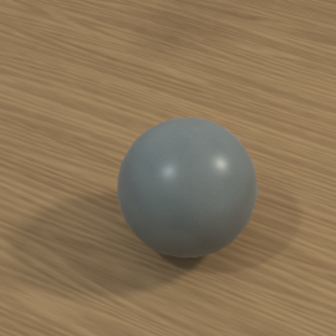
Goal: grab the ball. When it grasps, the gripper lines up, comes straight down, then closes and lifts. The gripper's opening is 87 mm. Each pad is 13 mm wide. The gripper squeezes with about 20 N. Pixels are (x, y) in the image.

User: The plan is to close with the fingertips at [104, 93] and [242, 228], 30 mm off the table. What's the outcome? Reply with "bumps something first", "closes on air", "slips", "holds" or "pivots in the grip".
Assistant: holds
